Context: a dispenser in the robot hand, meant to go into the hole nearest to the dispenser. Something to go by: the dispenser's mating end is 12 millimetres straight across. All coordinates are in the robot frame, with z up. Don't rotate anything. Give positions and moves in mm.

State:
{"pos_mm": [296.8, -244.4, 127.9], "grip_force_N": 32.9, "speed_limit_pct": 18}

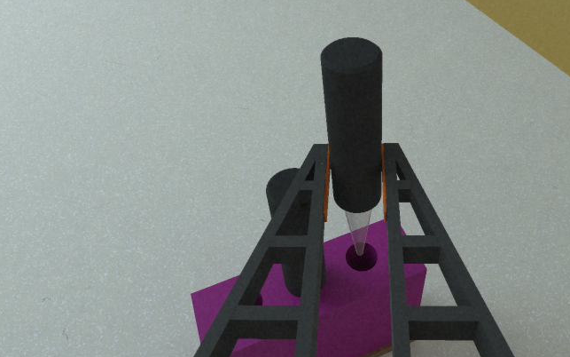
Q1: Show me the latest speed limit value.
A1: 18%
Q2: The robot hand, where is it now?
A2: [296.8, -244.4, 127.9]
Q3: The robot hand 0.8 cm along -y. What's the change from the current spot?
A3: [0.0, -8.0, 0.0]
